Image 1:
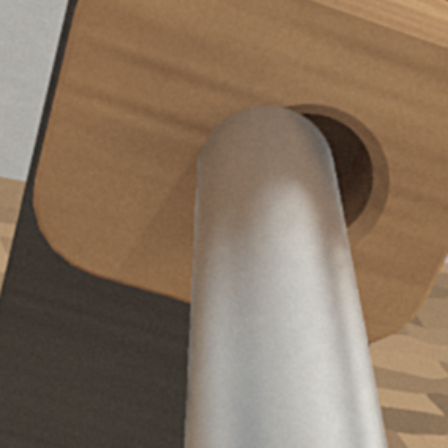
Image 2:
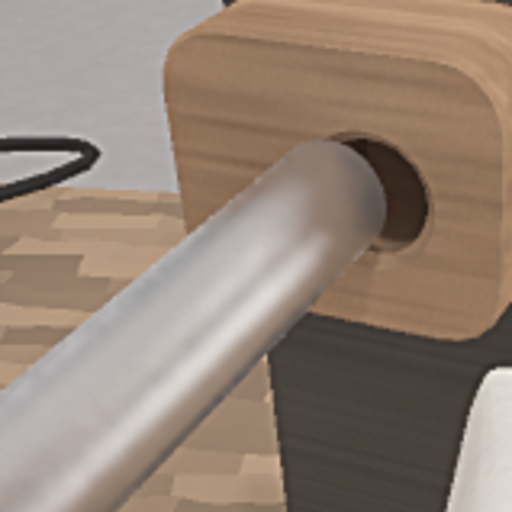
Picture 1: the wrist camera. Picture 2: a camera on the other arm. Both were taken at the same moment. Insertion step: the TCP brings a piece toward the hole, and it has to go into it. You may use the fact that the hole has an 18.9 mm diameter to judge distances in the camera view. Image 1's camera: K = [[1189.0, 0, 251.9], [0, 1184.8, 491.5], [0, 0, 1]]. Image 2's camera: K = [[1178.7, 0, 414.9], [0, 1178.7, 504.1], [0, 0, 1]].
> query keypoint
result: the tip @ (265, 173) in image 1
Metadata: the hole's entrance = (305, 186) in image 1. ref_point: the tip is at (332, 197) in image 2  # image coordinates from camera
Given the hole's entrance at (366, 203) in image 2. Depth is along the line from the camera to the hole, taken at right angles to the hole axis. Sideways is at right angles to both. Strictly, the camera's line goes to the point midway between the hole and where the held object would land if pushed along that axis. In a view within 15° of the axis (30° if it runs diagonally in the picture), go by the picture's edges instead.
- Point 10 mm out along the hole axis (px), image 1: (309, 217)
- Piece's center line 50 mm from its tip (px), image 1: (279, 366)
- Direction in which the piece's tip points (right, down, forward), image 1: [-0.02, -0.61, 0.79]
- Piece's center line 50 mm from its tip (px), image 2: (157, 361)
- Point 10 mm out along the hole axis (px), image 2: (338, 231)
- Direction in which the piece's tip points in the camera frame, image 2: [0.39, -0.60, 0.70]
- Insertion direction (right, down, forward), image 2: [0.40, -0.60, 0.70]
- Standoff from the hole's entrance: 0.2 mm
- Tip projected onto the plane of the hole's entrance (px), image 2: (332, 196)
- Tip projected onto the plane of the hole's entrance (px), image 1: (265, 172)
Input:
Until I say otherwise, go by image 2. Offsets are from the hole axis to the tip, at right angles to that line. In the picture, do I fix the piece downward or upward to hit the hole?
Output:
Fix it downward in the picture.
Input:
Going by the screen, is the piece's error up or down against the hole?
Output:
The error is up on the screen.
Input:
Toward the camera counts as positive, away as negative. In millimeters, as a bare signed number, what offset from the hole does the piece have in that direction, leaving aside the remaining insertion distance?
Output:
-4.1
